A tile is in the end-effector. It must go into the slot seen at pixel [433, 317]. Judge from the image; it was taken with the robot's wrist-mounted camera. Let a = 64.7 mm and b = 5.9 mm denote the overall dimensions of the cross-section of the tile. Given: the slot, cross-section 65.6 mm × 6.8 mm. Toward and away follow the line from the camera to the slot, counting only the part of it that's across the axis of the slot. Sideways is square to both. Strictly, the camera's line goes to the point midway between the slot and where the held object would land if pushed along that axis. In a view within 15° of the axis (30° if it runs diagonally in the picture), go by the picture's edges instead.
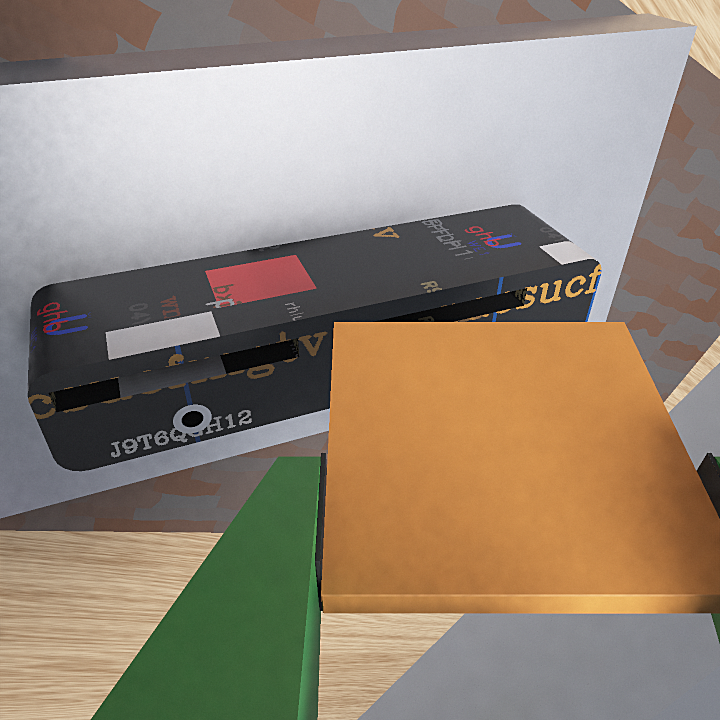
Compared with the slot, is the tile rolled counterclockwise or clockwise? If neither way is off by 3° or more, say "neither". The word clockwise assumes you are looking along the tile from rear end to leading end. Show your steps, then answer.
Across its leading end, its midline runs from (334, 331) to (620, 331)
Matched to the slot, that would run from (334, 329) to (619, 334)
So it's rolled about 1° counterclockwise
Answer: neither
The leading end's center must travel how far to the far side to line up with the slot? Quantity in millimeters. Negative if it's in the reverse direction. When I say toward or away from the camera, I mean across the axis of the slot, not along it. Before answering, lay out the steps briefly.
Leading end at (477, 331), slot at (433, 317)
Gap along the axis ≈ 41.2 mm
Pushed straight in, it lands at (402, 248)
Its miss has a component of 72.3 px to the near side
Scale that way ≈ 2.6 px/mm
Offset = 72.3 / 2.6 = 27.8 mm
Answer: 27.8
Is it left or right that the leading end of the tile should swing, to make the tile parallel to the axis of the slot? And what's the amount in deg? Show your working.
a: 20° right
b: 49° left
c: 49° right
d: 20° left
Leading end at (477, 331)
50 mm back along its center line: (518, 525)
If it were straight, that would be at (625, 495)
The difference has a component of 99.9 px left
At about 5.98 px/mm, that's 99.9 / 5.98 = 16.7 mm
Its rear end leans asin(16.7 / 50) = 20° that way, so its leading end points right
Answer: d
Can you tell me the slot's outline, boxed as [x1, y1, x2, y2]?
[332, 287, 527, 349]
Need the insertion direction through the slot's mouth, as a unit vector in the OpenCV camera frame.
[-0.36, -0.58, 0.73]
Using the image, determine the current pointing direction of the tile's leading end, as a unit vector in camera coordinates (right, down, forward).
[0.00, -0.68, 0.73]
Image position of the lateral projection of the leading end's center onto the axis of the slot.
(505, 403)
